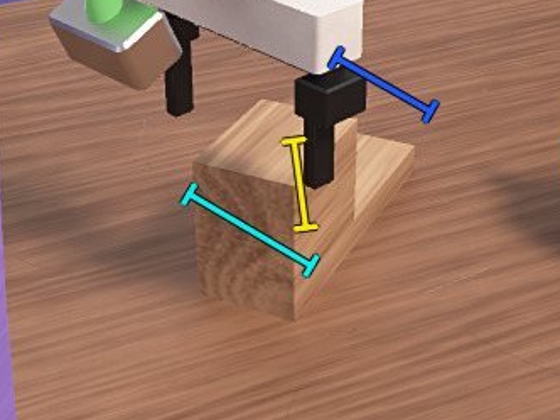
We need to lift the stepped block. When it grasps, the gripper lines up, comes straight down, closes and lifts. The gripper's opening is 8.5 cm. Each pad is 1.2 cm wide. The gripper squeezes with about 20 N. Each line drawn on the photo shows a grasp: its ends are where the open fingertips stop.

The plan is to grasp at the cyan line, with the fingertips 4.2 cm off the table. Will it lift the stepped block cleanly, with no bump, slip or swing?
No.
